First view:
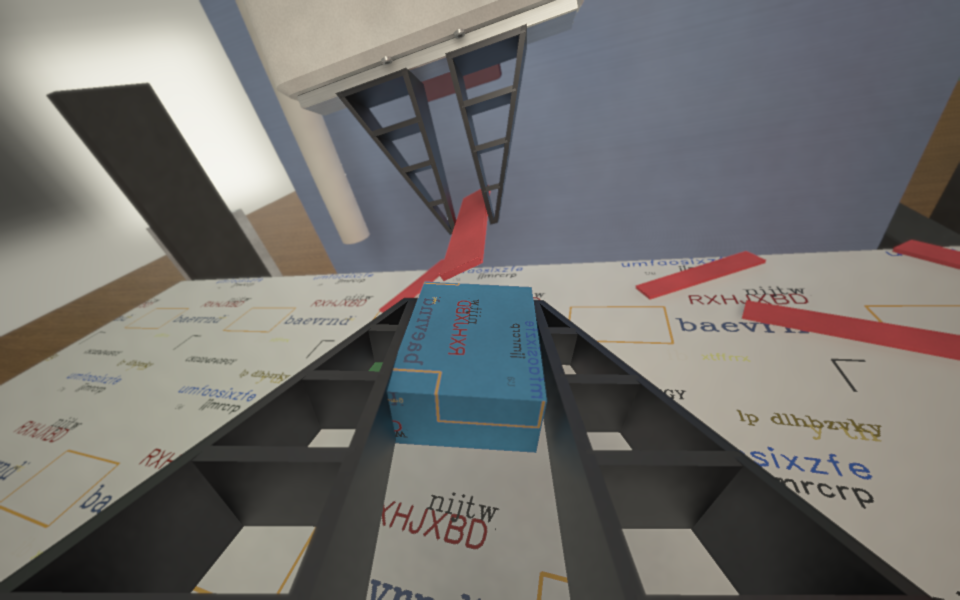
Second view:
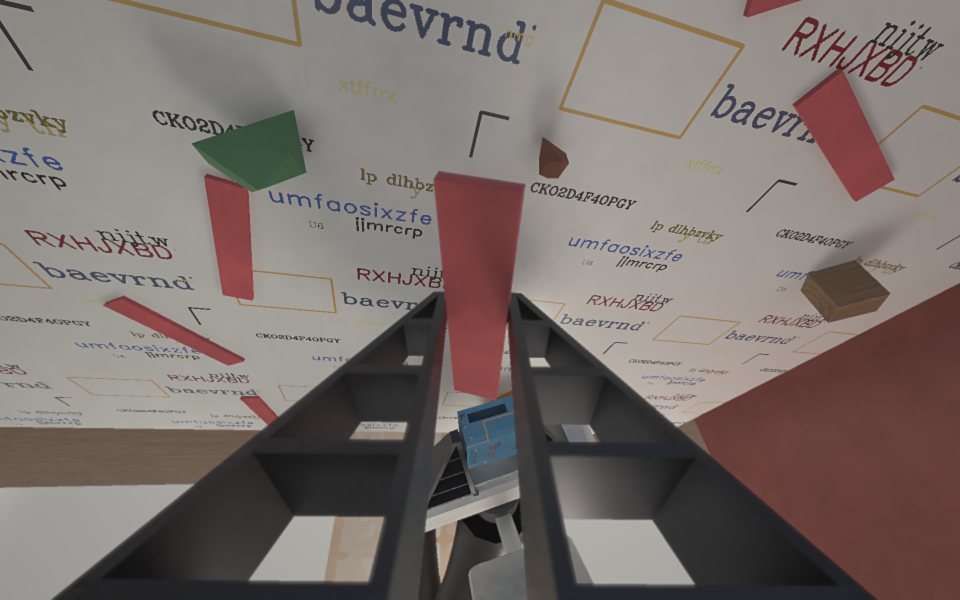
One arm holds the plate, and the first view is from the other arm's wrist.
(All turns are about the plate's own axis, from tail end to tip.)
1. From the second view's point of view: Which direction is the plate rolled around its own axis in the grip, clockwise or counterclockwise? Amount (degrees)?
clockwise, 13.6 degrees
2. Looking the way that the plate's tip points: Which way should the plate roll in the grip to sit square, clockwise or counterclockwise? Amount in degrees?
counterclockwise, 13.6 degrees
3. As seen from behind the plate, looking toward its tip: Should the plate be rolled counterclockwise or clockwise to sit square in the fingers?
counterclockwise
